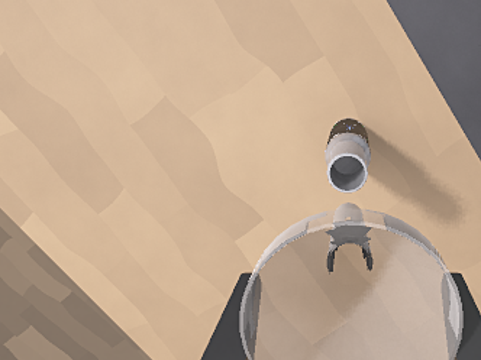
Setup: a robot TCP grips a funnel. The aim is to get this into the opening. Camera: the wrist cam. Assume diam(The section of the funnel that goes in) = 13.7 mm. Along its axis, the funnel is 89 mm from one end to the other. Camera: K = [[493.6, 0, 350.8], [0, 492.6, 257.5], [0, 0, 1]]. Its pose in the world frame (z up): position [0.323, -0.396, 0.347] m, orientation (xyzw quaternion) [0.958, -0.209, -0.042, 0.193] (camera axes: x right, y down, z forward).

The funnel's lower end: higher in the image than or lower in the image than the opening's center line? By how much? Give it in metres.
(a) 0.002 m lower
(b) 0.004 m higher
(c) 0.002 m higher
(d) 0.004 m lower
d
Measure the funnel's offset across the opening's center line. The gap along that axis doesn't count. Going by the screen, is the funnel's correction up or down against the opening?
The correction is up on the screen.
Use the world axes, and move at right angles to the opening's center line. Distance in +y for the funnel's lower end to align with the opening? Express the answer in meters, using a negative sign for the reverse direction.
0.004
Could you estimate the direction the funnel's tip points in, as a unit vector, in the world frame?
[-0.03, -0.02, -1.00]
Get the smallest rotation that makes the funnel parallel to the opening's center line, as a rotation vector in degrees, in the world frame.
[1, -1, 0]
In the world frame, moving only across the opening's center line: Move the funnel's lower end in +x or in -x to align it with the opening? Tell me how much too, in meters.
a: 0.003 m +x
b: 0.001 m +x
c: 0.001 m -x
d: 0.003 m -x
b
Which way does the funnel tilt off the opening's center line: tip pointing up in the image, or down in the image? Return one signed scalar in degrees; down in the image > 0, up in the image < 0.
2
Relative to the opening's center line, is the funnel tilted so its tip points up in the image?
no
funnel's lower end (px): [348, 216]
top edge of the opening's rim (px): [347, 155]
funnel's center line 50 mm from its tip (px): [349, 263]
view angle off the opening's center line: 13 deg
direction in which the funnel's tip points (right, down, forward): [-0.01, -0.36, 0.93]
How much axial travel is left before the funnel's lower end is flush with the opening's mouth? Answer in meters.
Can't tell exactly when looking along the axis: about 0.046 to 0.072 m. A side view would help.
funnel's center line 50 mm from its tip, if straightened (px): [347, 268]
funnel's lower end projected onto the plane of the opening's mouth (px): [349, 182]
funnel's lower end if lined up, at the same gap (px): [346, 205]
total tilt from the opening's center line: 2 deg
